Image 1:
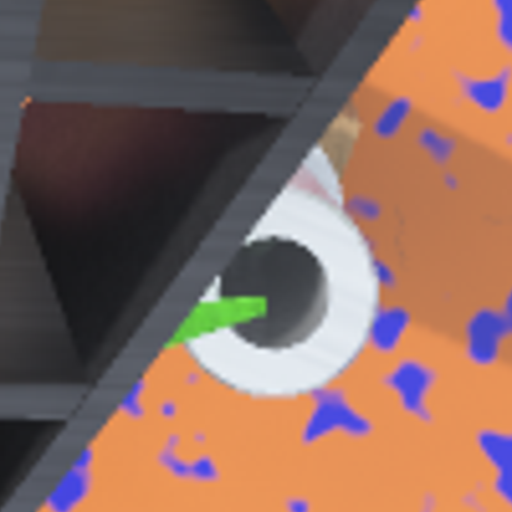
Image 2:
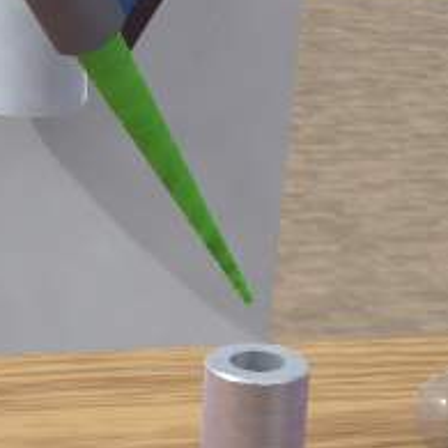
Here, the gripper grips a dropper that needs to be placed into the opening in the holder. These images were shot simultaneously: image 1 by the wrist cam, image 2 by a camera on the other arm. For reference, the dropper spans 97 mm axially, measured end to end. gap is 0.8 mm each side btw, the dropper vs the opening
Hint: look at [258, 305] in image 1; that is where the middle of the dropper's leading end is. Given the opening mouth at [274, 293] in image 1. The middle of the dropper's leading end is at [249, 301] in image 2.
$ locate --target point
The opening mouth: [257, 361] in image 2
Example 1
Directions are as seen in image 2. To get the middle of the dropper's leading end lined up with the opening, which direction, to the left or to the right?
Right

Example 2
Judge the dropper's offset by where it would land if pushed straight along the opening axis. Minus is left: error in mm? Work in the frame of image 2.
-1.6 mm

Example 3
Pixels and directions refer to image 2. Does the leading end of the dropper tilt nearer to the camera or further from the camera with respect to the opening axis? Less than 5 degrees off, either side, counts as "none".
Further
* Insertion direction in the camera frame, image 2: [-0.06, 0.93, 0.36]

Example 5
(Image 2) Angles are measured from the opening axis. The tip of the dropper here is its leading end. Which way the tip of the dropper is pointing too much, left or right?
It points too much to the right.

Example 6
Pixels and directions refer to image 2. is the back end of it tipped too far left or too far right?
left
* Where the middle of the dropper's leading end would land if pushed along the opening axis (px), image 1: [251, 283]

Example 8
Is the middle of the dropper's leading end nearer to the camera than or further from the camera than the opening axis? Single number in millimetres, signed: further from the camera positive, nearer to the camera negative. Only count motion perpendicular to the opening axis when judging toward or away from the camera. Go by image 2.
-0.5
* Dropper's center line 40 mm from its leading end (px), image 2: [108, 62]
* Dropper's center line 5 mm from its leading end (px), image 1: [216, 315]
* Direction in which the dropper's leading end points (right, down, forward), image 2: [0.39, 0.67, 0.63]
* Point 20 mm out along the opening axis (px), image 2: [266, 219]
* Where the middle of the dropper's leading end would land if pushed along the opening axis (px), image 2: [245, 361]
